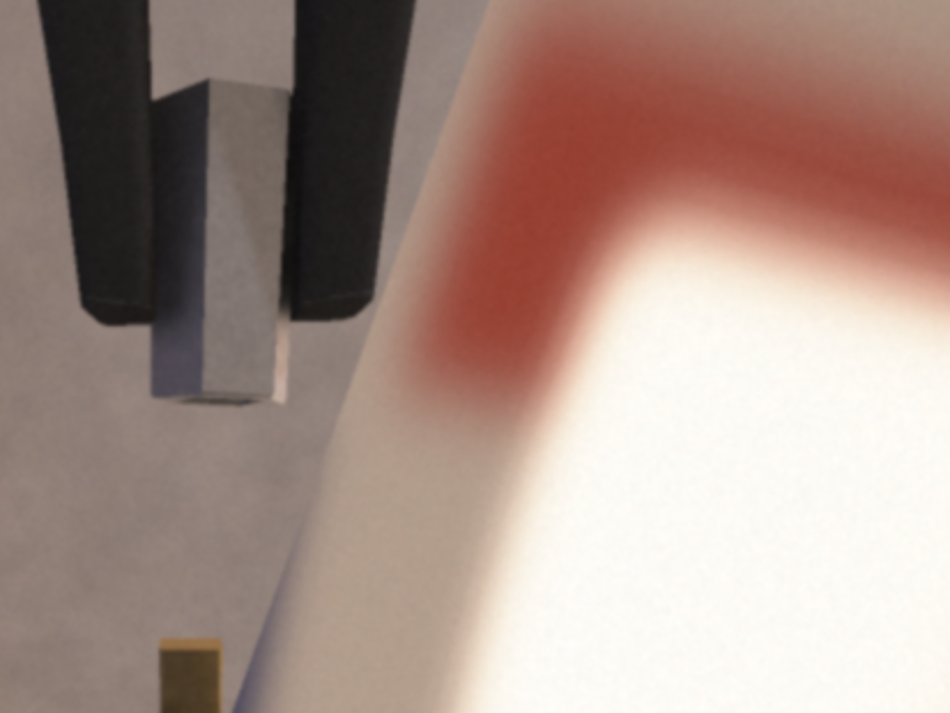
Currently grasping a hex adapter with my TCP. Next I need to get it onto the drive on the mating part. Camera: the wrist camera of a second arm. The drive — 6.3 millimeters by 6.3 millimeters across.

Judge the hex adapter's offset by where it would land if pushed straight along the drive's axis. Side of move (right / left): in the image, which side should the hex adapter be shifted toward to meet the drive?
Left

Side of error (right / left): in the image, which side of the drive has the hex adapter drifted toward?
Right

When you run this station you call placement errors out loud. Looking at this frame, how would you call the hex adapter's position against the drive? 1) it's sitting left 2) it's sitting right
2
